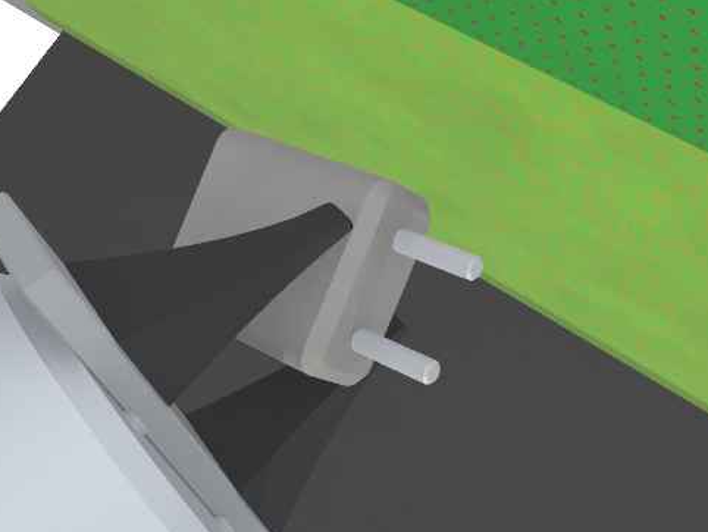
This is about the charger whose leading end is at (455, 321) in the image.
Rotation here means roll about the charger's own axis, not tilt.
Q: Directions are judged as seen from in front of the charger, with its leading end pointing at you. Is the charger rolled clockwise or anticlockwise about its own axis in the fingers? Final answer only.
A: anticlockwise
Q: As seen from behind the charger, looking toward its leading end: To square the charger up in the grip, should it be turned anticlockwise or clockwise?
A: anticlockwise
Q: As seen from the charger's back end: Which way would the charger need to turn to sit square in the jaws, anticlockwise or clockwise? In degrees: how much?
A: anticlockwise, 27°
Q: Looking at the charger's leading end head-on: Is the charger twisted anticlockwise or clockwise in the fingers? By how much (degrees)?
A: anticlockwise, 27°
